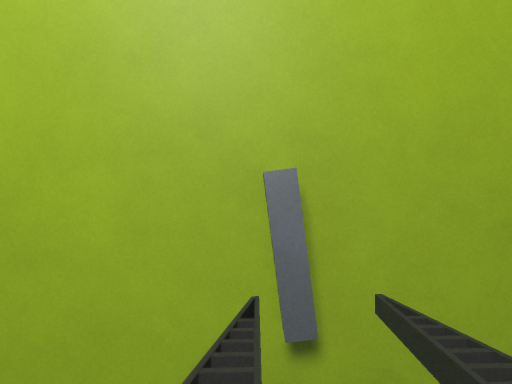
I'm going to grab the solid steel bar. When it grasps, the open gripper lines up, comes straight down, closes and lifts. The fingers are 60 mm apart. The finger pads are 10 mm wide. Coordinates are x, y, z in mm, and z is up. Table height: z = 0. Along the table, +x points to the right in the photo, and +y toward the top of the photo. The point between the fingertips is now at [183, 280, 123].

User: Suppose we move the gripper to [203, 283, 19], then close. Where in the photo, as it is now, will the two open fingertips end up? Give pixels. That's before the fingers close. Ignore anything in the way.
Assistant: [279, 252] and [346, 251]

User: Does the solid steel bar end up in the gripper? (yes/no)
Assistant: no
